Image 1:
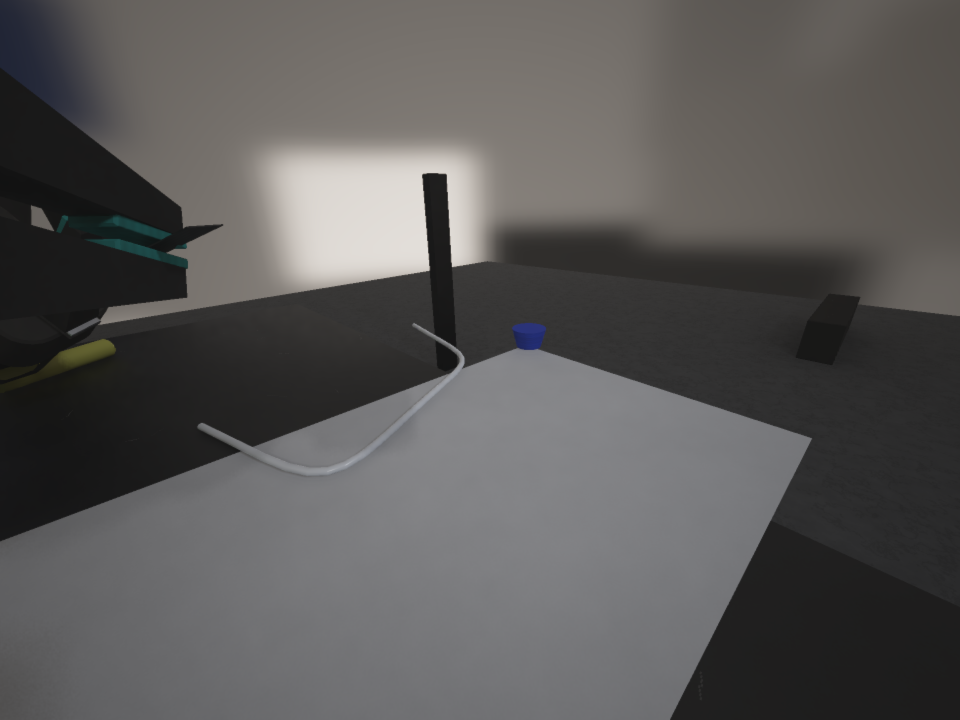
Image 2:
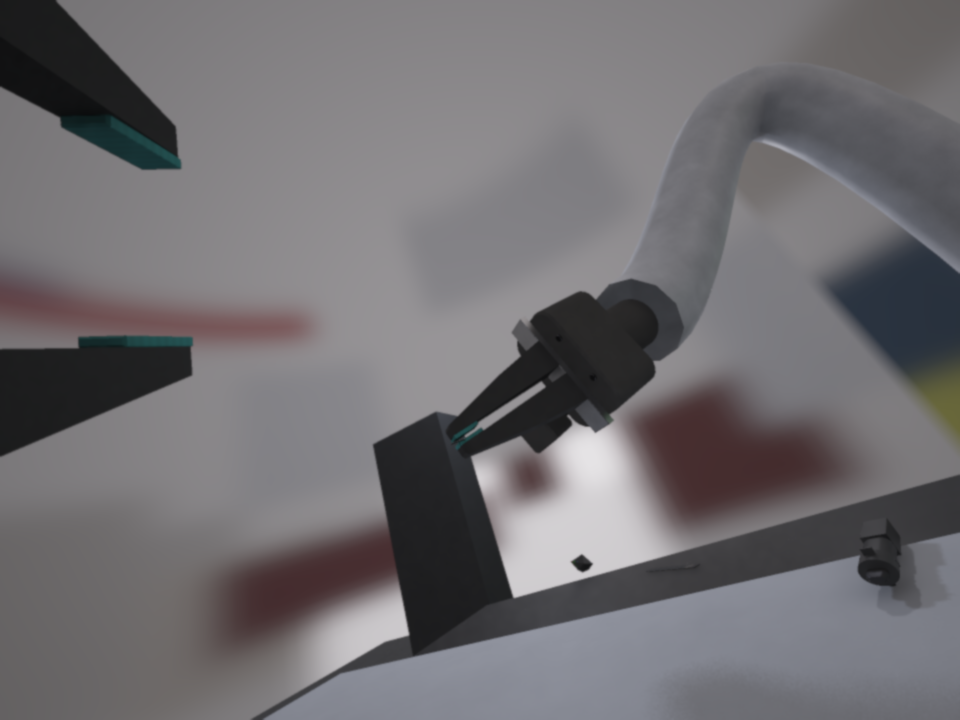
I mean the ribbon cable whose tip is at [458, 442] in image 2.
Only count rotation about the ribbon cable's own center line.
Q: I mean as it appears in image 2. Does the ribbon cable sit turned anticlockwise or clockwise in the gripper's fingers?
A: clockwise
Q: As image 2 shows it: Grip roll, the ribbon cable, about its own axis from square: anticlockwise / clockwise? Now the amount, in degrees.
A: clockwise, 19 degrees
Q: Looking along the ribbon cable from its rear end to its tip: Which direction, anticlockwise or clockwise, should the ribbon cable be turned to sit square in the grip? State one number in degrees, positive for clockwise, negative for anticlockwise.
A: 19
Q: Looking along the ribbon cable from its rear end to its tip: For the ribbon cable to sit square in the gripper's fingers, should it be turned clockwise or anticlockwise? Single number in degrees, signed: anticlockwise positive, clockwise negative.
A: -19
